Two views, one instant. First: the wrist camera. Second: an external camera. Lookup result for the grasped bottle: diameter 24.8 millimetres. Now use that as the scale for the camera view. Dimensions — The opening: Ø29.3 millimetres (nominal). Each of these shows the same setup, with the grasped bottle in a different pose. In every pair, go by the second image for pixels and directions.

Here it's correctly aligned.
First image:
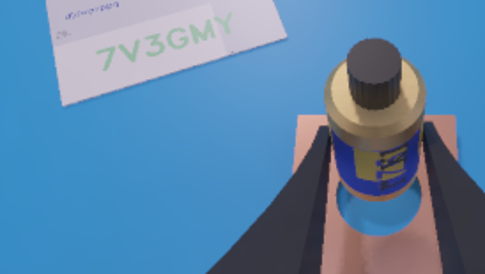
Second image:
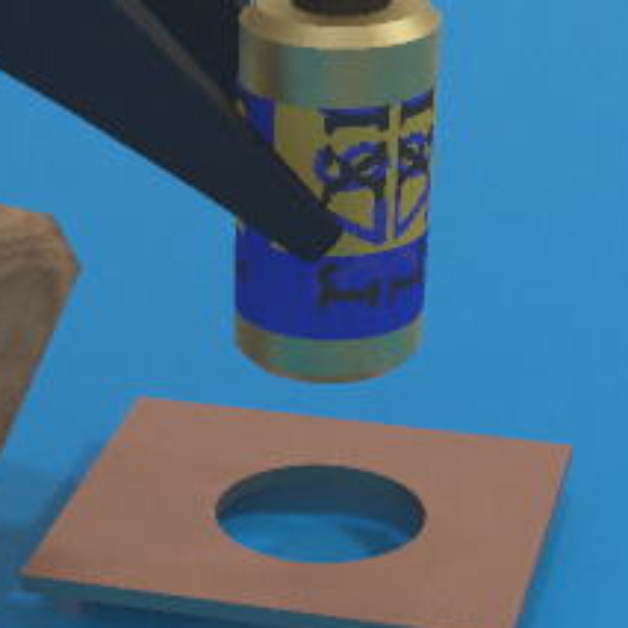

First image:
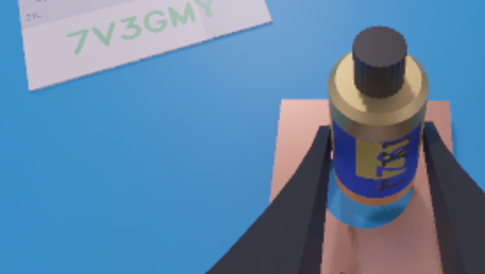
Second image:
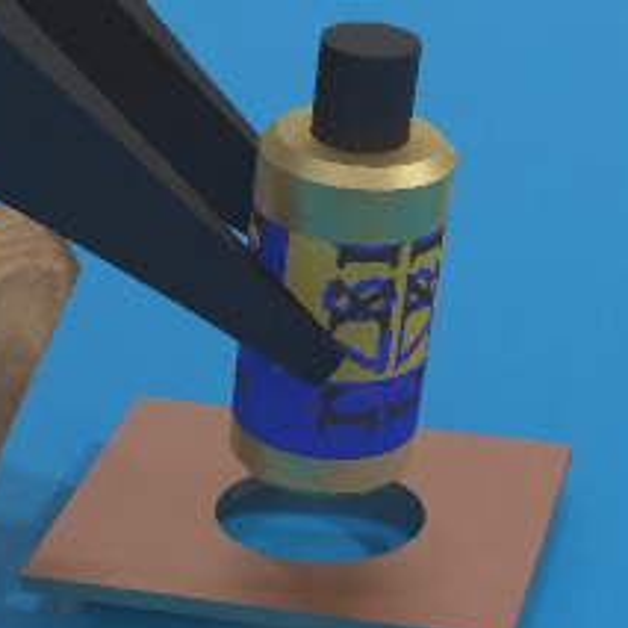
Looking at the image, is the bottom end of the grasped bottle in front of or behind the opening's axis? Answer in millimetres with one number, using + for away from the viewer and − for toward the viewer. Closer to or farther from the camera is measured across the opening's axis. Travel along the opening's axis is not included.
-3

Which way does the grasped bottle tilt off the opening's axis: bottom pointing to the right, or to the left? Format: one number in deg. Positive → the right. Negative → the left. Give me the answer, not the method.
-4

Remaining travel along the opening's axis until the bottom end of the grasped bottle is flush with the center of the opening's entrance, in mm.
9 mm

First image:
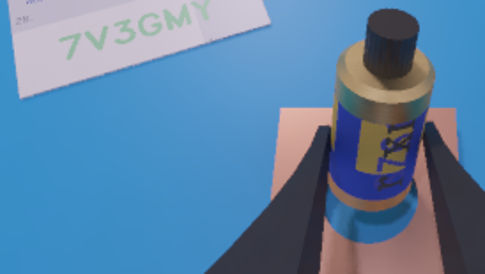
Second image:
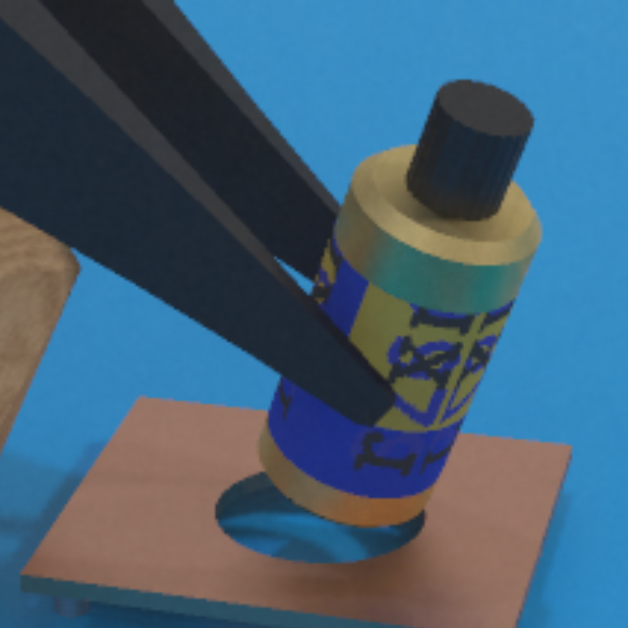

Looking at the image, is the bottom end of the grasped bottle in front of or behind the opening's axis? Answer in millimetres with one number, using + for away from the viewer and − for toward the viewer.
0

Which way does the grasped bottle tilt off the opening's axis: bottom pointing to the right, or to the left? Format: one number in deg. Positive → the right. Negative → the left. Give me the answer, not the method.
-15

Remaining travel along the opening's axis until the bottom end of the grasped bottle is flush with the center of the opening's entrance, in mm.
6 mm

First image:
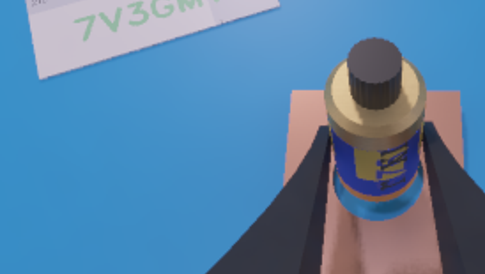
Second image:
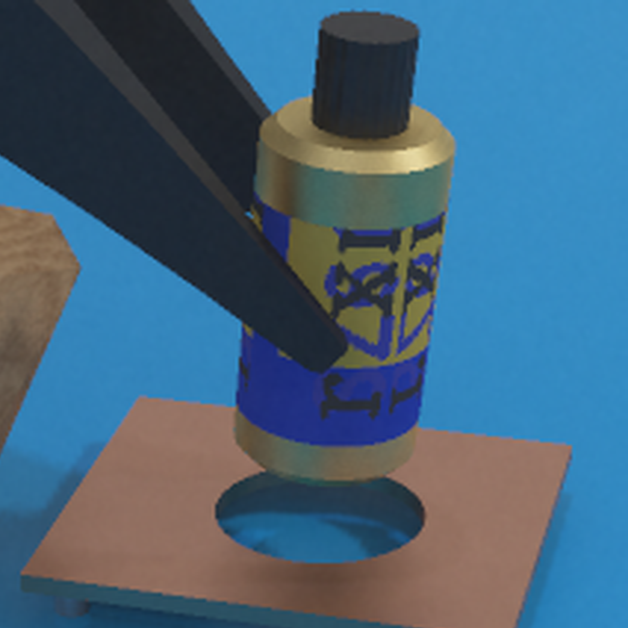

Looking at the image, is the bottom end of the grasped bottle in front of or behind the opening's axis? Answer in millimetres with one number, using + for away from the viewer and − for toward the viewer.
0

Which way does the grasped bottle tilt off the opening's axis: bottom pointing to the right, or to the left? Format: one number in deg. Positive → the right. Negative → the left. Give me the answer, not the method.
-4

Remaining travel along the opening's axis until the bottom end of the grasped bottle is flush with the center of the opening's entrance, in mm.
9 mm
